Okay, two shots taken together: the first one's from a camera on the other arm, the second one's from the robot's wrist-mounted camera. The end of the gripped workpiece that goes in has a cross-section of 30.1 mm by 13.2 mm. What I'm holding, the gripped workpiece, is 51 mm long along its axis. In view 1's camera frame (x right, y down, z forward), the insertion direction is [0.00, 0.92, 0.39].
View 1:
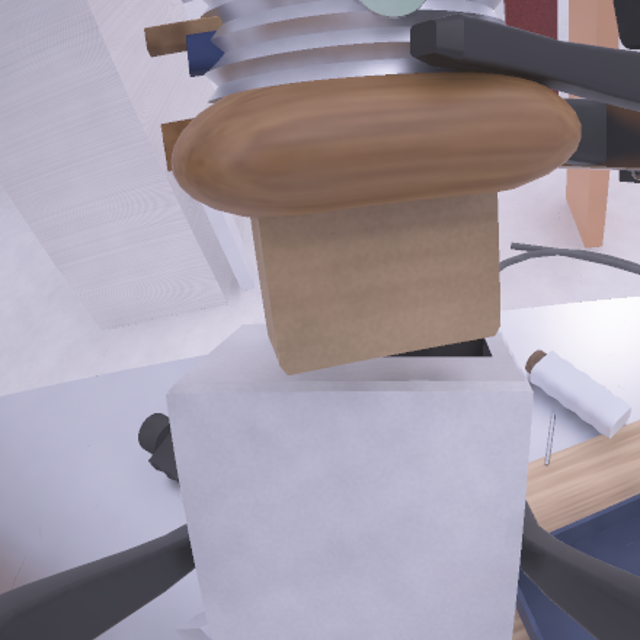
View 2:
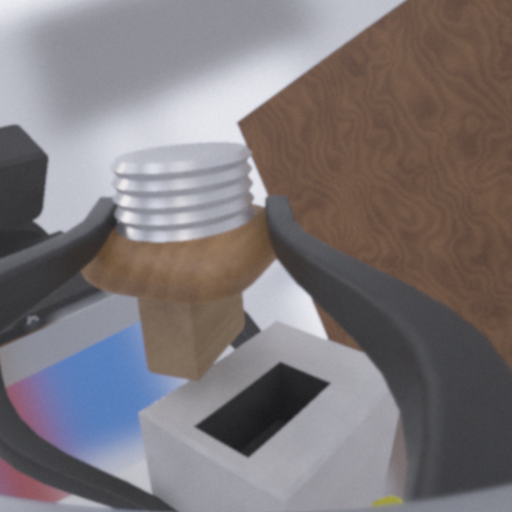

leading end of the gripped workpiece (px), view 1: (382, 339)
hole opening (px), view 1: (394, 345)
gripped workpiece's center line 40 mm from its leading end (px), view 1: (356, 45)
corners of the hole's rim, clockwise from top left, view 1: (308, 335), (483, 334), (493, 357), (292, 358)
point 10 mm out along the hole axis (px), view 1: (393, 288)
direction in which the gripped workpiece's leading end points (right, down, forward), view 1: [0.06, 0.87, 0.50]
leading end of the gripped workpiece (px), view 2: (199, 350)
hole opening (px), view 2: (266, 405)
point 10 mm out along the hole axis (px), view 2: (266, 372)
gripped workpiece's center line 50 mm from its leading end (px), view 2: (181, 154)
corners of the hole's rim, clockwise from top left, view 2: (193, 426), (280, 361), (331, 382), (248, 458)
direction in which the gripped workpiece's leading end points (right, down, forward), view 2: [0.07, 0.99, 0.13]
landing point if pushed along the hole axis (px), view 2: (201, 369)
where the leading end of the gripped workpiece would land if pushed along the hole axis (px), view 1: (382, 382)

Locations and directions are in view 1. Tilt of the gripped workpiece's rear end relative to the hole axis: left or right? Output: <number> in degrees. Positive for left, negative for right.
4

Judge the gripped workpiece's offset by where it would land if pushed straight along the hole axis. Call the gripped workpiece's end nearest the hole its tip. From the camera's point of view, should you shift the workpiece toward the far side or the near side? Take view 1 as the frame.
The far side

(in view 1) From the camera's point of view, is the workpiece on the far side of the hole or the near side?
The near side

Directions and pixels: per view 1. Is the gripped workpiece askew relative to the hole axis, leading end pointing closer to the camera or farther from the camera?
farther

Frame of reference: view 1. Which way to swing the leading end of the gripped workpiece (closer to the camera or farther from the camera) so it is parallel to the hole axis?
closer

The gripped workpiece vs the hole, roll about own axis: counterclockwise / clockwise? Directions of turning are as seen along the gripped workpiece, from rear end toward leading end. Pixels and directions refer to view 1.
counterclockwise

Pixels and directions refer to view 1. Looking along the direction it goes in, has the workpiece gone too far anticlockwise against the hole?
Yes

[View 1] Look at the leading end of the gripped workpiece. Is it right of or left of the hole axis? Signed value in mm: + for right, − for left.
-1.8

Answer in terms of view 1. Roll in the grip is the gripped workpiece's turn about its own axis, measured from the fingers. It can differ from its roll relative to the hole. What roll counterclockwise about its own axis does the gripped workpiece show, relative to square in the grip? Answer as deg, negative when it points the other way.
-21

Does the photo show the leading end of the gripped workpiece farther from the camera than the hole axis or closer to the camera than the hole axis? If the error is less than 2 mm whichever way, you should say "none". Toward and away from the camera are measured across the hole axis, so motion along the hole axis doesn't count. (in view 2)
farther

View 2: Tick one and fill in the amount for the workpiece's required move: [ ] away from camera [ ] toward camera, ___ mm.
Toward camera, 15.1 mm

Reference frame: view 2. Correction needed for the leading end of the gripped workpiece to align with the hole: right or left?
right

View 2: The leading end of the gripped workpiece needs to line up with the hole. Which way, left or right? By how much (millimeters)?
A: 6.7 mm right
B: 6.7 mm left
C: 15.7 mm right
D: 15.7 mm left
C
